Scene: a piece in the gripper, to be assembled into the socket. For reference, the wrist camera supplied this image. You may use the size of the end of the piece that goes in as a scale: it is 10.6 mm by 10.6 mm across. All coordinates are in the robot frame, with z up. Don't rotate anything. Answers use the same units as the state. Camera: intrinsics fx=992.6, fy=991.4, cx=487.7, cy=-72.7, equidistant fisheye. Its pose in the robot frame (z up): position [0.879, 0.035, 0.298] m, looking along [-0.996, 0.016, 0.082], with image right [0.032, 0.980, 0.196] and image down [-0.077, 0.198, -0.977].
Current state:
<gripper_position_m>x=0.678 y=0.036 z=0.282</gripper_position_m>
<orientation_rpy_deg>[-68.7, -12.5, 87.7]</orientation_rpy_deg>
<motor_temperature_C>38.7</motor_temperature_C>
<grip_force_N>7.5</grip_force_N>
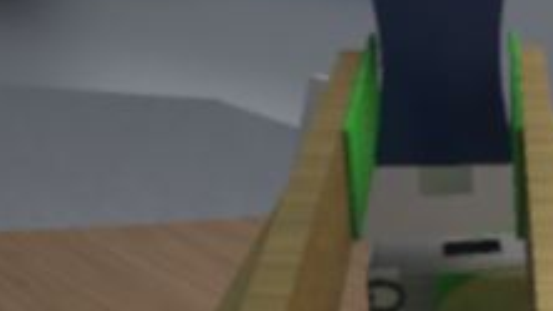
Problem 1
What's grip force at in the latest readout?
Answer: 7.5 N
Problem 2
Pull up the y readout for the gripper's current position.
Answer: 0.036
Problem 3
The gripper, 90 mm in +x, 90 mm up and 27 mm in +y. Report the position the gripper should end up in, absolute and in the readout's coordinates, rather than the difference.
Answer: x=0.768 y=0.063 z=0.372
